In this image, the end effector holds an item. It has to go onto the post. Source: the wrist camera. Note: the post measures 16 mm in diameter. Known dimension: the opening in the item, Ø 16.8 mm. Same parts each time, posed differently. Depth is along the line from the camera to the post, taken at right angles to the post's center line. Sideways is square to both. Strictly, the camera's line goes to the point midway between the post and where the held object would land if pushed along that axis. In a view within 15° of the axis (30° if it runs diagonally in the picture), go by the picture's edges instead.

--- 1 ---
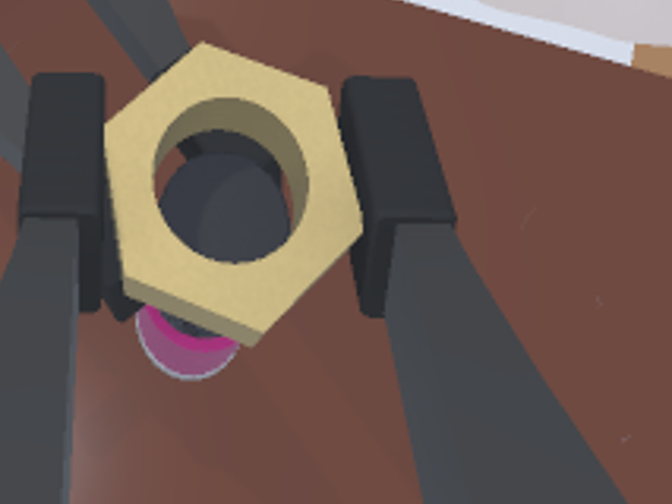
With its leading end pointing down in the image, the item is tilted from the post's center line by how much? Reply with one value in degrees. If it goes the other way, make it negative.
0
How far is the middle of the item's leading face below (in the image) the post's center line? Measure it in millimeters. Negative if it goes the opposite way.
-2
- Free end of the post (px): (224,219)

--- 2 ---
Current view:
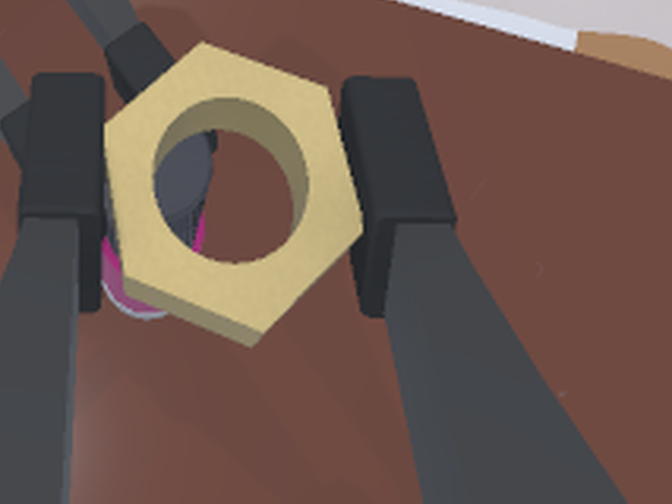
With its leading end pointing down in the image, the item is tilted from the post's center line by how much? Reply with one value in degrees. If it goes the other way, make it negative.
0
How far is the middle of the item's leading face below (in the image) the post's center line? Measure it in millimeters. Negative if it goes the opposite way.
10
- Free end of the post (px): (157,159)

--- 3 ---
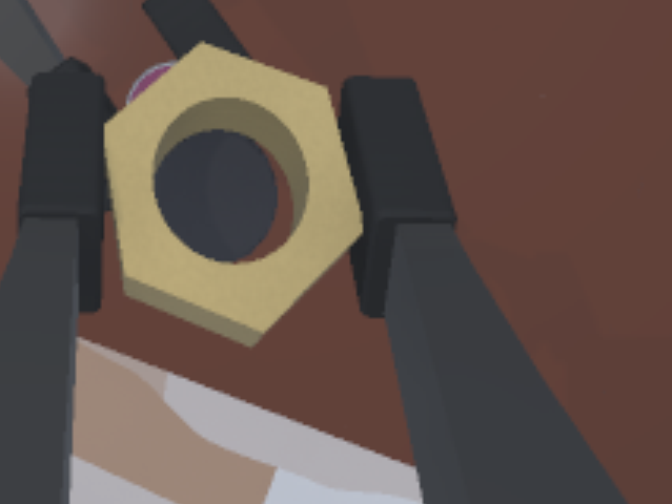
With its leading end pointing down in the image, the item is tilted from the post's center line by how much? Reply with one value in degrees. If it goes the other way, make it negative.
21
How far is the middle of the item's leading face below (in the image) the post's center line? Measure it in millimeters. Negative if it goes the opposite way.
0
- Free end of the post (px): (215,195)

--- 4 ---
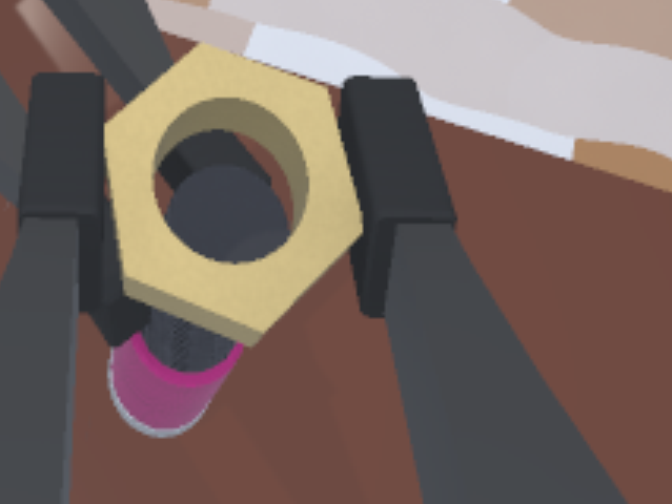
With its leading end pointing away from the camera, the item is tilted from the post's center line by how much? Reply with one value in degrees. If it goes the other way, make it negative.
7
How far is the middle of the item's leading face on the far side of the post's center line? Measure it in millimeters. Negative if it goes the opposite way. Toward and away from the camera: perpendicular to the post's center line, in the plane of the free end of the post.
-1
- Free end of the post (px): (228,227)

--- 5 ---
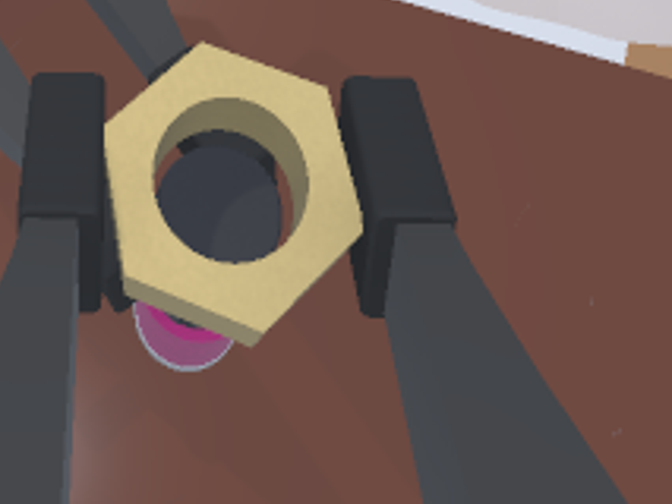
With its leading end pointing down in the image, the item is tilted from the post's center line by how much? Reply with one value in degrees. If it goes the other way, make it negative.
0
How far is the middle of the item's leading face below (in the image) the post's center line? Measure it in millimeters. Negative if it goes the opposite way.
0
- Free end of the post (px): (219,211)

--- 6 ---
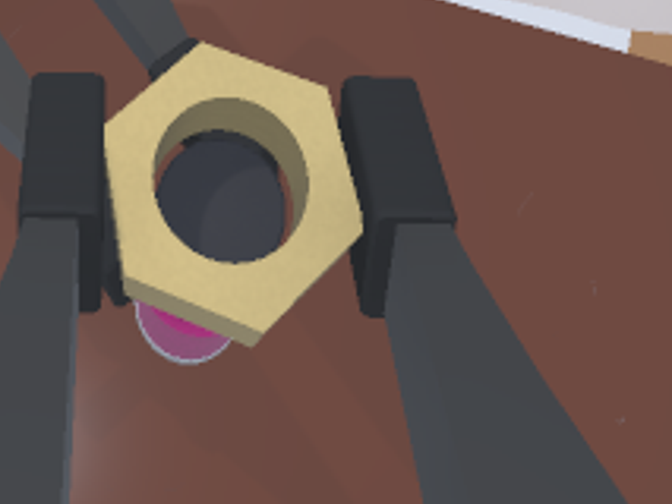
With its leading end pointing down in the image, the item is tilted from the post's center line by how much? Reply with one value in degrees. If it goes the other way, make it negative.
1
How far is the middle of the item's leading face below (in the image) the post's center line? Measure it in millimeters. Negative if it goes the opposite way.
0
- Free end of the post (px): (221,206)

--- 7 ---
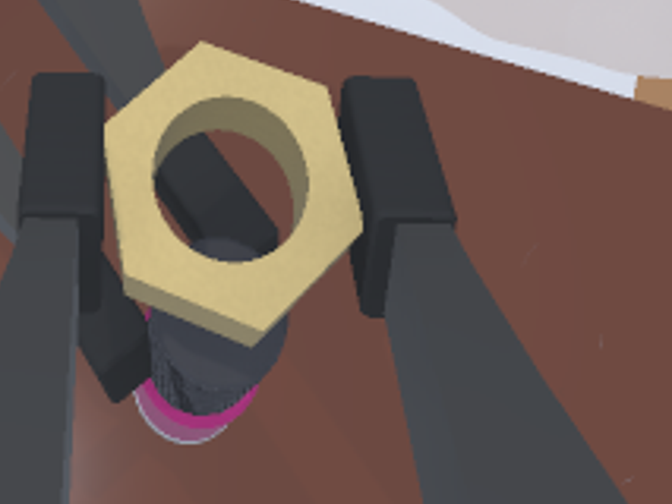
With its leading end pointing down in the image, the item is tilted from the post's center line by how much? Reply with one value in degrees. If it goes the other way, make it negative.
0
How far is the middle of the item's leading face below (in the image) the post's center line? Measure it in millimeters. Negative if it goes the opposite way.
-11
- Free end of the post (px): (220,310)

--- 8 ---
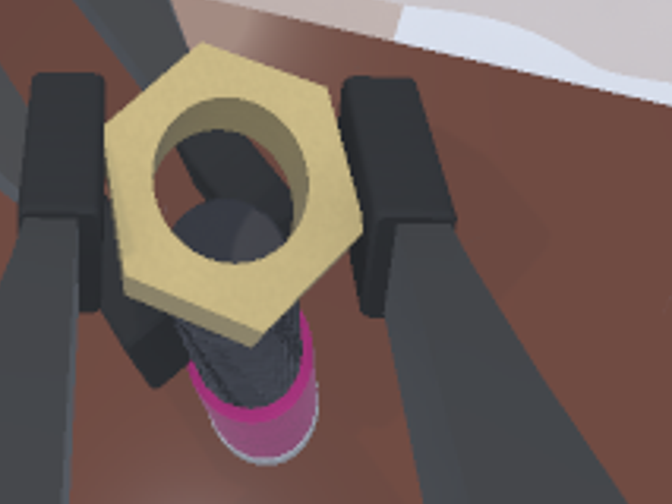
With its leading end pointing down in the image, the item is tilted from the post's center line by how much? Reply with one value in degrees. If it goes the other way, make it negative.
-5
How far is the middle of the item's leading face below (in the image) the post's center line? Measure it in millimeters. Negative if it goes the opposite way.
-6
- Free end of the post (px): (225,267)
